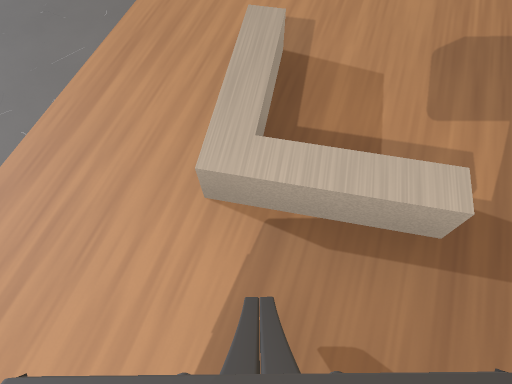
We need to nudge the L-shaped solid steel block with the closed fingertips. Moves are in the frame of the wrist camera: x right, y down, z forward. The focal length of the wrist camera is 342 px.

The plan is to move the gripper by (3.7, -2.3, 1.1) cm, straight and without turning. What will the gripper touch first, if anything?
Nothing

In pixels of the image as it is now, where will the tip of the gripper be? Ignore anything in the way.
(347, 238)

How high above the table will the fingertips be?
1.5 cm
